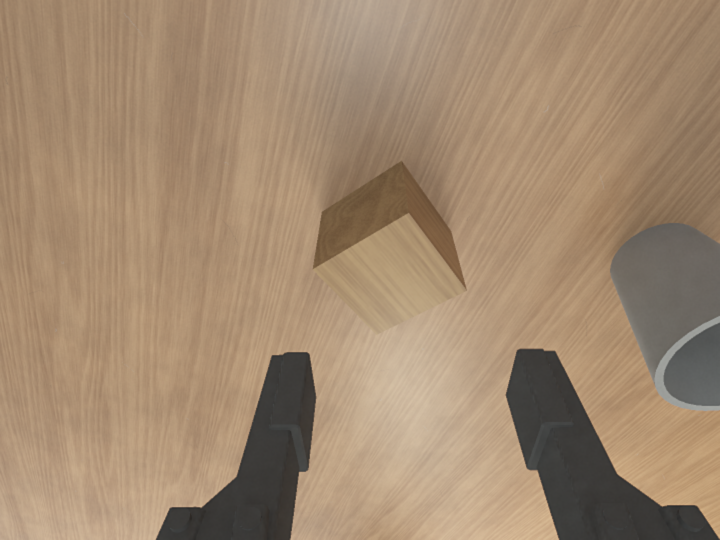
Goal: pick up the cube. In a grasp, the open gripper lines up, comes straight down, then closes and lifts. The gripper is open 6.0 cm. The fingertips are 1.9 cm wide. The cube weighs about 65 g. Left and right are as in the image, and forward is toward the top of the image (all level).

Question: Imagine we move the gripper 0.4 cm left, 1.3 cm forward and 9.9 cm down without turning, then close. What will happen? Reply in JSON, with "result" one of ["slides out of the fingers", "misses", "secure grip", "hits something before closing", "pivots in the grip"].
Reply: {"result": "slides out of the fingers"}

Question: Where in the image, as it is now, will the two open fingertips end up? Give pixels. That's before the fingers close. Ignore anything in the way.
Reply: (323, 187) and (453, 183)

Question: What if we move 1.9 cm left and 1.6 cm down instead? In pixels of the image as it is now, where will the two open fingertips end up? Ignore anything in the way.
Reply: (262, 336) and (441, 333)

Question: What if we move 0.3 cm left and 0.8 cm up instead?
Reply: (299, 398) and (506, 395)

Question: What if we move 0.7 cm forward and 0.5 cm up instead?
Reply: (310, 374) and (519, 371)

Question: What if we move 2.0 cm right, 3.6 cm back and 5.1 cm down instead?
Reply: (374, 337) and (510, 335)

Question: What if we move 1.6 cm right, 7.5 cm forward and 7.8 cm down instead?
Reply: (368, 53) and (546, 46)

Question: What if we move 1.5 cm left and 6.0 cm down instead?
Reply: (291, 259) and (437, 256)
